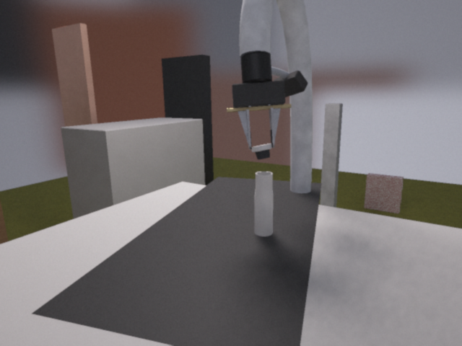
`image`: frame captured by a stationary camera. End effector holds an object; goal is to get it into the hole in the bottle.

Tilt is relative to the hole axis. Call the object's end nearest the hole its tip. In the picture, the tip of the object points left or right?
right
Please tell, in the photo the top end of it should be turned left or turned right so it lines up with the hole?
right
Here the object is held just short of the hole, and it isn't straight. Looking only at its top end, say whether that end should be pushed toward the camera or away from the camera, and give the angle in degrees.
Toward the camera, 7°
